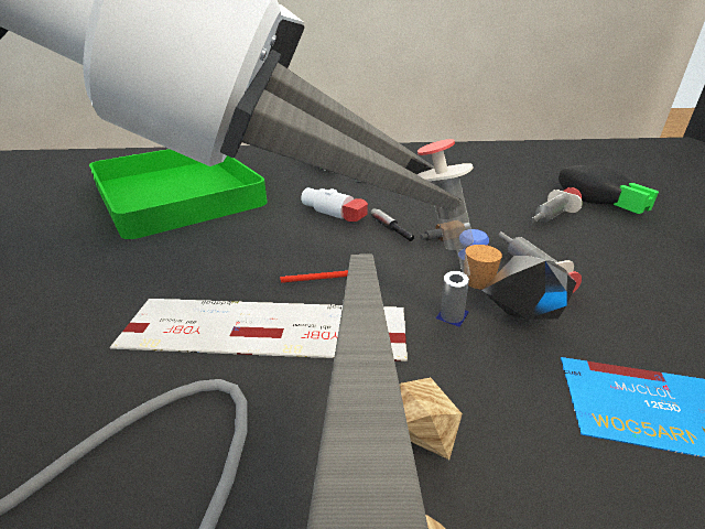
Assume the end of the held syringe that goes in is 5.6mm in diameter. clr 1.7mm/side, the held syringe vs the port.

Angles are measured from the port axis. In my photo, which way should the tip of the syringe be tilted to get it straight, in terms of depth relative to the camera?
Away from the camera

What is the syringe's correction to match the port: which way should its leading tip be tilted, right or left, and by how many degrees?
Left, 17.6 degrees

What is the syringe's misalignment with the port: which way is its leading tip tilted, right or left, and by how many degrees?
Right, 17.6 degrees

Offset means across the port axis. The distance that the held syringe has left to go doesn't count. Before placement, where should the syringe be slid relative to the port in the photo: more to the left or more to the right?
It should be slid more to the left.

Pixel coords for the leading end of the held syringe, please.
(466, 274)

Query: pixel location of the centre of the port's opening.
(456, 278)

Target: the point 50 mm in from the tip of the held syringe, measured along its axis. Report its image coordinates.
(448, 200)

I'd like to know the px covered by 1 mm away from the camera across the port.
1.0

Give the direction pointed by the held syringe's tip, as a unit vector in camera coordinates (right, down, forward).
[0.32, 0.86, 0.39]

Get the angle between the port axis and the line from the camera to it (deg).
50.8°

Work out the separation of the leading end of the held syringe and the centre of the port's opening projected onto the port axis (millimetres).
4.8 mm

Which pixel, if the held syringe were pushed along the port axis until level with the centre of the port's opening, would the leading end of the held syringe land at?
(465, 280)

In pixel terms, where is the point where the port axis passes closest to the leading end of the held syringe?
(457, 272)

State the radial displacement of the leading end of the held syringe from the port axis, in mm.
6.1 mm
